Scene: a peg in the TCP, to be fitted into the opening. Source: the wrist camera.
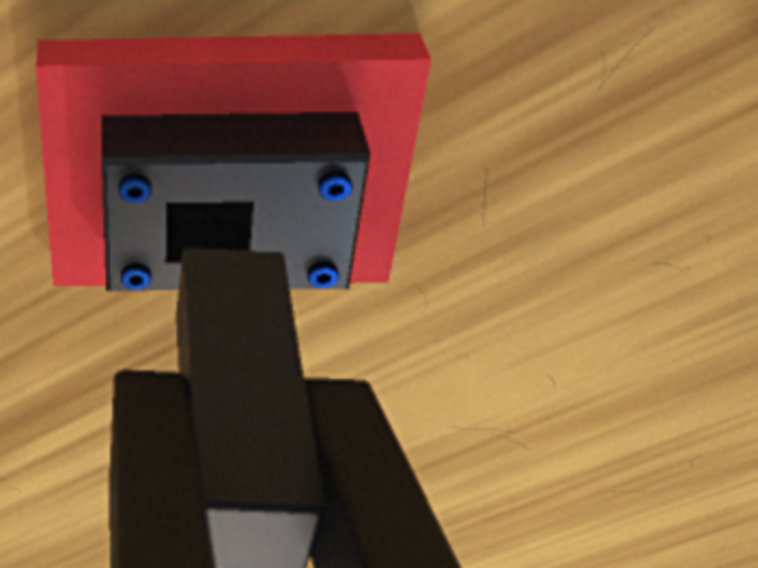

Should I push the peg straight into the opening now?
No. Twist the peg 4° anticlockwise, as seen from its tail end. Move the peg 2 mm to the left and 17 mm away from the viewer. Then slide it straight in.
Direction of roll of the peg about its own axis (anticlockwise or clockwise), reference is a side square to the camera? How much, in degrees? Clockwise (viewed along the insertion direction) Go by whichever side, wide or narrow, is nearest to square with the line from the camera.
clockwise, 10°
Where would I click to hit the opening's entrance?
(208, 233)
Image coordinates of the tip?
(227, 280)
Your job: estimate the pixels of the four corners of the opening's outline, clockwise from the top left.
(165, 202), (254, 201), (249, 263), (165, 263)
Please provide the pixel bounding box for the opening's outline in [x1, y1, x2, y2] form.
[165, 201, 254, 263]
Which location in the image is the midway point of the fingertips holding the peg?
(238, 433)
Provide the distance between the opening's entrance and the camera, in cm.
18.4 cm
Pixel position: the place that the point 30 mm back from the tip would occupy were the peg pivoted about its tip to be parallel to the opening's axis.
(250, 470)
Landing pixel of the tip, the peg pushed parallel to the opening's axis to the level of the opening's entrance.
(213, 159)
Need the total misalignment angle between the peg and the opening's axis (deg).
1°
